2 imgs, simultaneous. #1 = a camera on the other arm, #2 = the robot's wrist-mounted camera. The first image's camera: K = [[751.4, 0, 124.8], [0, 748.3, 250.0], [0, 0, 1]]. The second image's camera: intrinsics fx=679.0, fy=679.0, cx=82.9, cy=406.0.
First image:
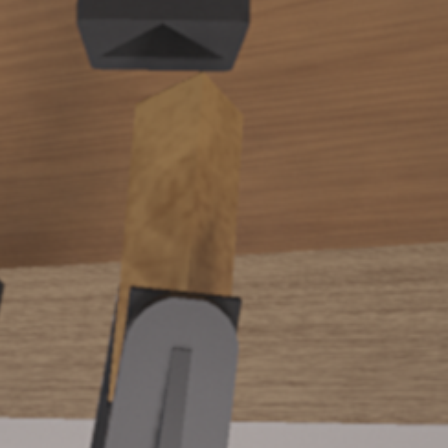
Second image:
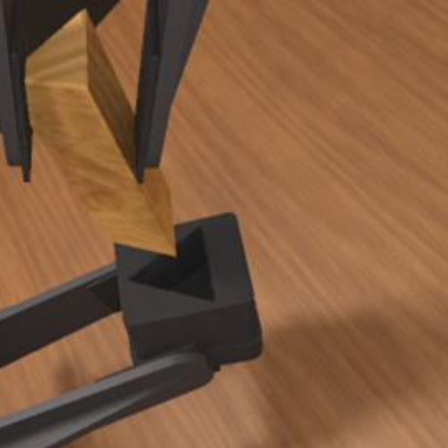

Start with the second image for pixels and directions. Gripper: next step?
Swing the grasped piece's back end 9° to the right and 3° away from the viewer, pivoting on its tip. Twist it 4° anticlockwise, as seen from its back end. Move the grasped piece 5.2 mm to the right and 6.5 mm toward the viewer. Then guide it straight in.
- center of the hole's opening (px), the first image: [161, 48]
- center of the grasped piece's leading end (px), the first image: [194, 95]
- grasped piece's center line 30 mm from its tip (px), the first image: [182, 252]
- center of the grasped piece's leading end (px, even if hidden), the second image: [151, 230]
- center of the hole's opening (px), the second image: [180, 267]
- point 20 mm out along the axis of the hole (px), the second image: [170, 218]
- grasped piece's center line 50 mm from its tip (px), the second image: [72, 87]
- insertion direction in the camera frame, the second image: [0.25, 0.43, 0.87]
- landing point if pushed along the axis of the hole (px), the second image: [157, 254]
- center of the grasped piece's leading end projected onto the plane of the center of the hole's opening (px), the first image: [195, 40]
